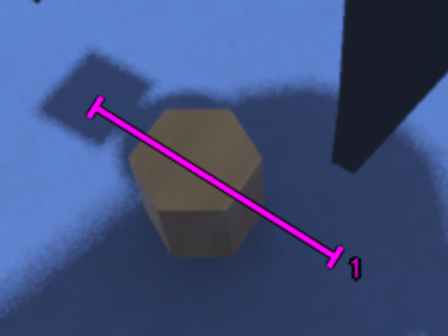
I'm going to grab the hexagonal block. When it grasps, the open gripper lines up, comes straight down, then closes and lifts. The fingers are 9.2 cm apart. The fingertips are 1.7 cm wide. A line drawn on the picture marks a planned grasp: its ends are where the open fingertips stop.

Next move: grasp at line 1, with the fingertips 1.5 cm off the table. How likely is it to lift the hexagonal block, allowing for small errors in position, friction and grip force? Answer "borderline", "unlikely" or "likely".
likely
